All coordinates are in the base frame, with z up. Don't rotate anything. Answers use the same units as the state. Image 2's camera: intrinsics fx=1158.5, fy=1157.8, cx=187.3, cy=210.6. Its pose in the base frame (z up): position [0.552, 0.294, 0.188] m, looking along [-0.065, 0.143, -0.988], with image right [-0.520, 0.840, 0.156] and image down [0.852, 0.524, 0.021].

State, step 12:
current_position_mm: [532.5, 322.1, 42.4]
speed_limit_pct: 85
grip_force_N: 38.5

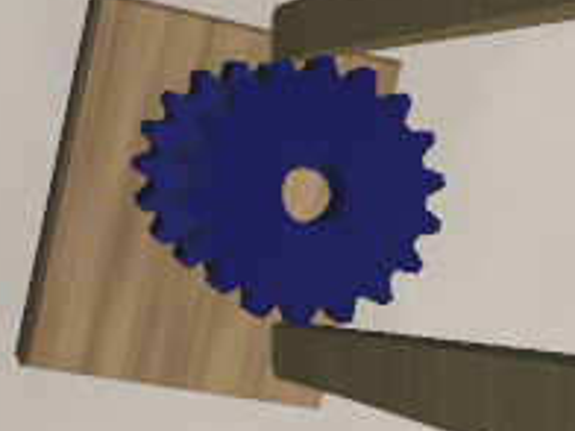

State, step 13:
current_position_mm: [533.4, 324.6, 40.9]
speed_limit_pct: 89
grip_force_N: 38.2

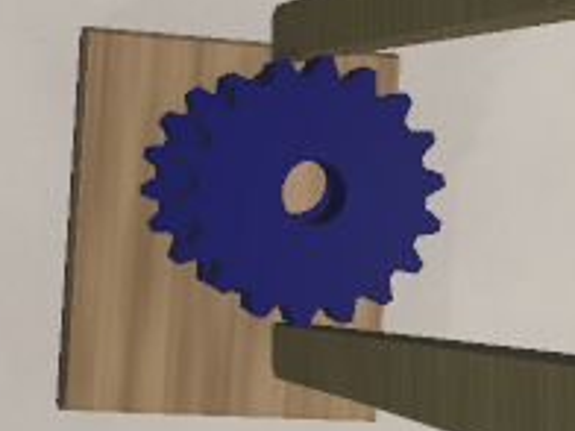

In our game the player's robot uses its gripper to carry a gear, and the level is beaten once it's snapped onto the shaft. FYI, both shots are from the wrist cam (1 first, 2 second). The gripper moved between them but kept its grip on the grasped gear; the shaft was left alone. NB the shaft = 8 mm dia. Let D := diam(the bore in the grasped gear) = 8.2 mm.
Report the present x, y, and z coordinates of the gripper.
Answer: [533.4, 324.6, 40.9]

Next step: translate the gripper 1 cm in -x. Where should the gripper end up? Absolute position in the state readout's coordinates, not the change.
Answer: [523.4, 324.6, 40.9]

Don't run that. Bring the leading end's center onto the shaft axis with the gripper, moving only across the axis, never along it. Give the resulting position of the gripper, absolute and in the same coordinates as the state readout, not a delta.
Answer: [532.7, 323.7, 40.9]

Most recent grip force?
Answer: 38.2 N
